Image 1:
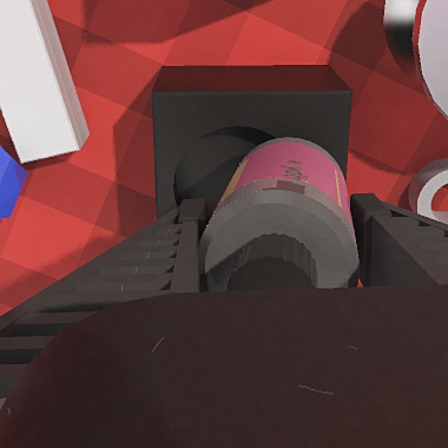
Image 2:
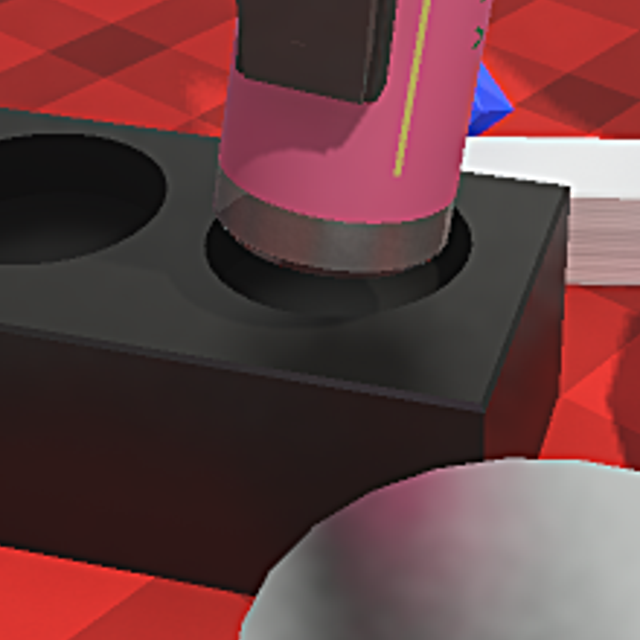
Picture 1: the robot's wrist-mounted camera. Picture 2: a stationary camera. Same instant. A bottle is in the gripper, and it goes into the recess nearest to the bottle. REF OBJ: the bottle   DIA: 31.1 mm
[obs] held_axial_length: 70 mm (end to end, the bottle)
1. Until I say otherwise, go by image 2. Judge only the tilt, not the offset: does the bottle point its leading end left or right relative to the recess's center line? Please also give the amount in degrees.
Left, 9 deg

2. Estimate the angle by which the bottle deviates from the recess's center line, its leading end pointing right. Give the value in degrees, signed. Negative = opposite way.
-9

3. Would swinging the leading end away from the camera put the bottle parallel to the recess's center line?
Yes

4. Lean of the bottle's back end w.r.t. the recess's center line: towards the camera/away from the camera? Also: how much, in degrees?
Away, 6 deg

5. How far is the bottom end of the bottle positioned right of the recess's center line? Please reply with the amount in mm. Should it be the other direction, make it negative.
-1

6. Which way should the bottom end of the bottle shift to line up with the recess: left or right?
Right

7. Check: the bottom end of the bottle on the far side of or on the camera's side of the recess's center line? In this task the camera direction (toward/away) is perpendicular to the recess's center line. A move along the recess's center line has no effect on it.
Camera's side

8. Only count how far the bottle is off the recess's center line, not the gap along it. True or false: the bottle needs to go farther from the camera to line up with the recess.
True
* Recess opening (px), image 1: x=237, y=187
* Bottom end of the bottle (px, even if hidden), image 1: x=288, y=191
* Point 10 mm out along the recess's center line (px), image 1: x=238, y=201
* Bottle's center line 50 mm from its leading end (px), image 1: x=278, y=256
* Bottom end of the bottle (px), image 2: x=329, y=229
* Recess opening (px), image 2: x=338, y=239
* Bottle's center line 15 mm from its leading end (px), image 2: x=345, y=125
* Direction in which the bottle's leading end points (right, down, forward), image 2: [-0.16, 0.91, 0.39]
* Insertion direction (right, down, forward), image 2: [0.00, 0.86, 0.50]
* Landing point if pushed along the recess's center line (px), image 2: x=330, y=296
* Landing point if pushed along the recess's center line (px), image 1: x=284, y=177

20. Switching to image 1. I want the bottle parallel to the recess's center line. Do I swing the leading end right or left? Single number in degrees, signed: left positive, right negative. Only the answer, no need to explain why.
7

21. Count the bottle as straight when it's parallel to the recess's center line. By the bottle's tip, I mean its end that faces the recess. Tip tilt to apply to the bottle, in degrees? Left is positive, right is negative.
+7°
